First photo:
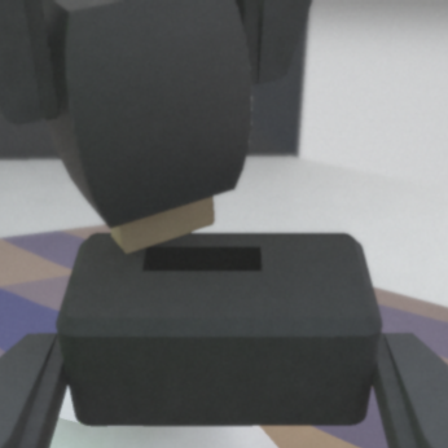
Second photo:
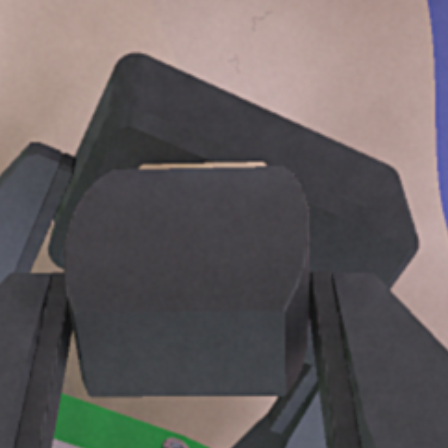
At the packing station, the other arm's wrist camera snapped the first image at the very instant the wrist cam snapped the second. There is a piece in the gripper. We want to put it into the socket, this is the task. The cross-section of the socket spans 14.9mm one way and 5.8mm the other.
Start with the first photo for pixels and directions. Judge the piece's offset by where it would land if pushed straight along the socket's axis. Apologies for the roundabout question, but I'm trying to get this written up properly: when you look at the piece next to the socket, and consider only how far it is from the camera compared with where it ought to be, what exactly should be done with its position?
Move it closer to the camera
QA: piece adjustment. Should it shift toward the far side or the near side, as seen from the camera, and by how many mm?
Near side, 5.1 mm
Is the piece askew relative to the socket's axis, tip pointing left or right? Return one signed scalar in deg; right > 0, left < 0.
3
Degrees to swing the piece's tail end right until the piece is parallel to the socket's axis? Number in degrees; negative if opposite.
3
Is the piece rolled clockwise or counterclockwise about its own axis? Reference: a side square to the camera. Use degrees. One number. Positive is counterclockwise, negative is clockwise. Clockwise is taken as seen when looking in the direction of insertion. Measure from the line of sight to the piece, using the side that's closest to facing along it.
21
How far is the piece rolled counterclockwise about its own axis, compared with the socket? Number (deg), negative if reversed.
29
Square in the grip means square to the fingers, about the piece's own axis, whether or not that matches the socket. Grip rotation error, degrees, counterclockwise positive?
+3°
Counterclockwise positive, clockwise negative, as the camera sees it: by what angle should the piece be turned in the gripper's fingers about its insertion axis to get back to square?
-3°
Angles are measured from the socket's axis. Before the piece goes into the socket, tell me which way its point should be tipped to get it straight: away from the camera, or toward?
Toward
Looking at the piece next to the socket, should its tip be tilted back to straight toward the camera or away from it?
Its tip should be tilted back toward the camera.
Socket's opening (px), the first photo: (202, 258)
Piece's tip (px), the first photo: (164, 232)
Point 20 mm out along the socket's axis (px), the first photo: (197, 98)
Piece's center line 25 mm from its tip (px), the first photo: (137, 27)
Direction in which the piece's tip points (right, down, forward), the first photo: [0.04, 0.71, 0.70]
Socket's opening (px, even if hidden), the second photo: (227, 227)
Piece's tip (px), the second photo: (203, 179)
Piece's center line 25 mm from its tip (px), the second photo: (186, 324)
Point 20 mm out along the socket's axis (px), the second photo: (230, 338)
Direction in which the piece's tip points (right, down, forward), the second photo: [0.06, -0.62, 0.78]
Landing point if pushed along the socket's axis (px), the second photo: (203, 174)
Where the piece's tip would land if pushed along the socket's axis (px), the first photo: (164, 239)
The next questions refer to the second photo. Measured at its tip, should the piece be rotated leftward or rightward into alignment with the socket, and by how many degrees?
Leftward, 3°
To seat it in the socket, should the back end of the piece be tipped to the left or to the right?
right
